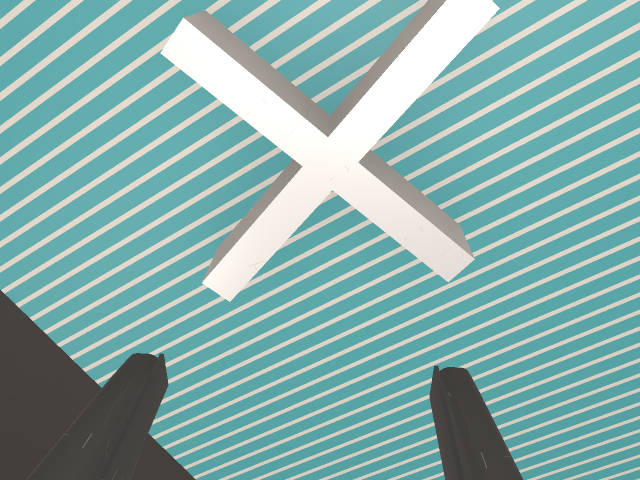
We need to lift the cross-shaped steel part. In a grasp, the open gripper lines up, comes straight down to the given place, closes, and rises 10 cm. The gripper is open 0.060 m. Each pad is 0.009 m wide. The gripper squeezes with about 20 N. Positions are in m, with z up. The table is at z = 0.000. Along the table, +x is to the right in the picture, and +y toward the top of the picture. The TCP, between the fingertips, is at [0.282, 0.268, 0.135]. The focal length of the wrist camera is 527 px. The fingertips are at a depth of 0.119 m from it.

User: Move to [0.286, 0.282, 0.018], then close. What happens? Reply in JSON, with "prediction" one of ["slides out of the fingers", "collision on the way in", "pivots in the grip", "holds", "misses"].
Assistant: {"prediction": "holds"}

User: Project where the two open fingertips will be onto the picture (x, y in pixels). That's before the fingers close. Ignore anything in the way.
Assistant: [258, 152] and [405, 157]
